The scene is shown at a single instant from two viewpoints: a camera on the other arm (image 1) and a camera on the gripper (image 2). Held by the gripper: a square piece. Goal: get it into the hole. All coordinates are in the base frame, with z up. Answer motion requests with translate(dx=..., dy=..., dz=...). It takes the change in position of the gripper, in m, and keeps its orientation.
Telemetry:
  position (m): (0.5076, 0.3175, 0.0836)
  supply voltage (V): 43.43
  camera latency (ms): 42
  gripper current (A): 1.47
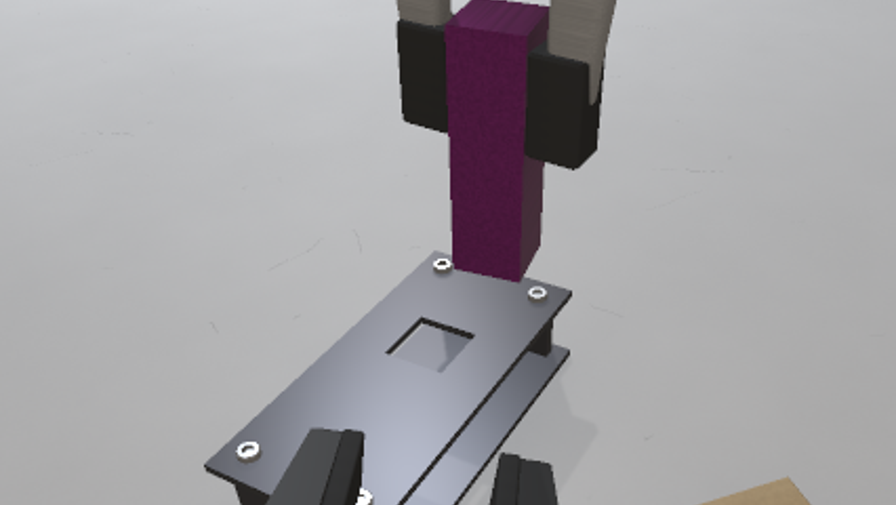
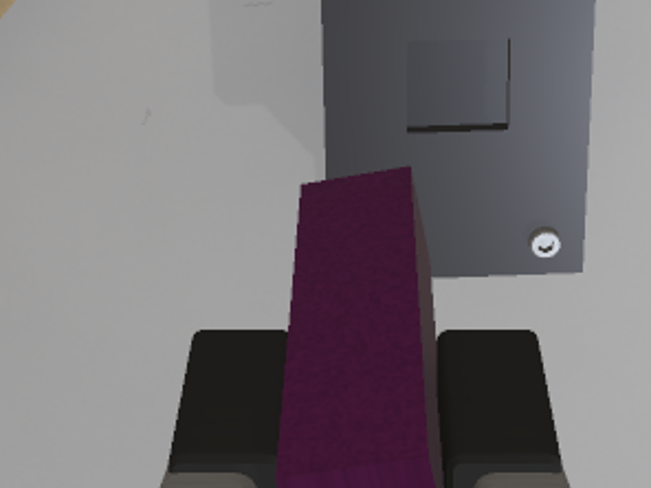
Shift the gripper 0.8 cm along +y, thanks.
translate(dx=0.0000, dy=0.0080, dz=0.0000)

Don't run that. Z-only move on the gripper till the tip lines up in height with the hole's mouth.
translate(dx=0.0000, dy=0.0000, dz=-0.0215)
